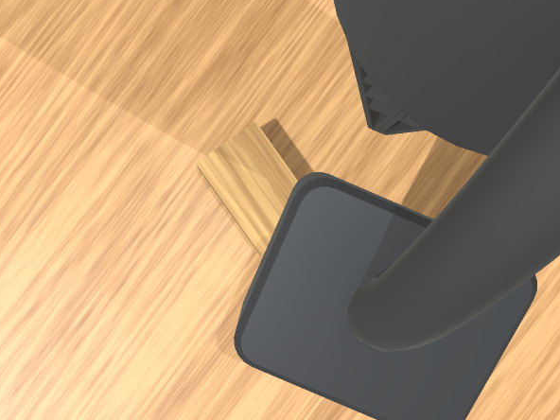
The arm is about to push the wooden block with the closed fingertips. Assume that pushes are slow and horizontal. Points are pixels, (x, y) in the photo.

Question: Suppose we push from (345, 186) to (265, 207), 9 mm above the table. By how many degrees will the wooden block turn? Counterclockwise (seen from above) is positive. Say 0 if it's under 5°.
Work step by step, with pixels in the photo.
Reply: In the photo, it goes mostly left.
The center of mass is at (257, 190).
The push's line passes below the center of mass.
Pushing left, below the center of mass, turns it clockwise.
Answer: -39
